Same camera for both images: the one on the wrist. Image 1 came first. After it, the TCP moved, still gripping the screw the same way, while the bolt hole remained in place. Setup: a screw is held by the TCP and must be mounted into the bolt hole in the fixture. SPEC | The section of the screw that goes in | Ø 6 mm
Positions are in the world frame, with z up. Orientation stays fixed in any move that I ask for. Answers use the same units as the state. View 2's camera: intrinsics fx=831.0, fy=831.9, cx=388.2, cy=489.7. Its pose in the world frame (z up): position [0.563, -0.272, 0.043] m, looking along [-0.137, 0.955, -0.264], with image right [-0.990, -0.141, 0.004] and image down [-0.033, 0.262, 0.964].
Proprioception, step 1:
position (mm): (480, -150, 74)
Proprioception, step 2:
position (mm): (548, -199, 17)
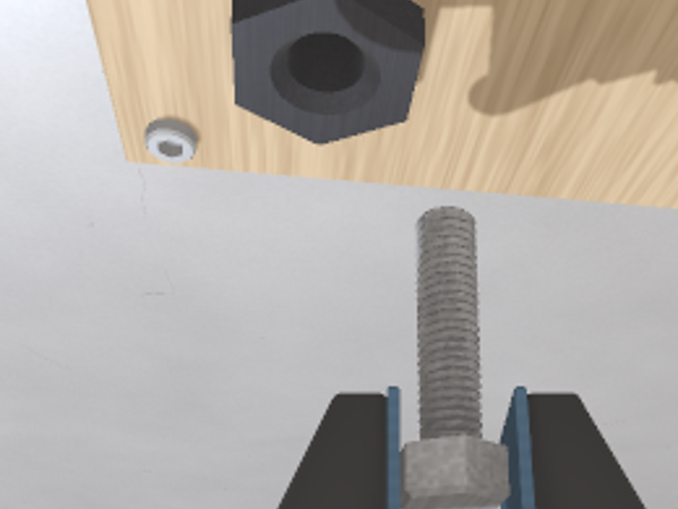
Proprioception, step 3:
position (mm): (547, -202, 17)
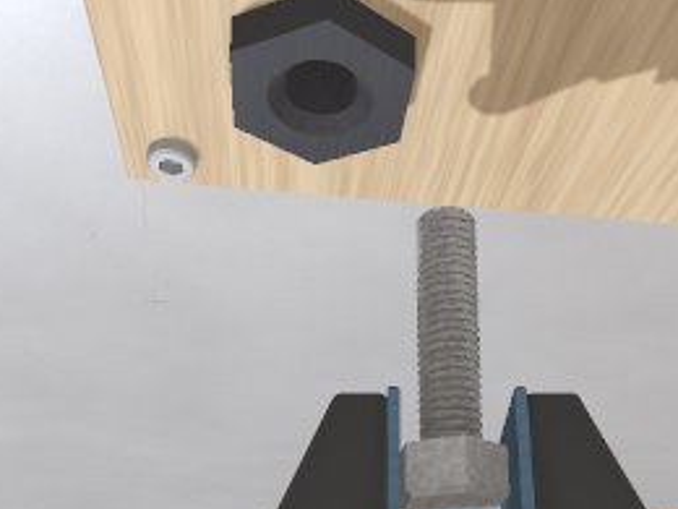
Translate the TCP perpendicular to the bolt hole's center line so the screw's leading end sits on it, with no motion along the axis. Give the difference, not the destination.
(13, -5, 0)
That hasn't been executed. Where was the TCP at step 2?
(548, -199, 17)
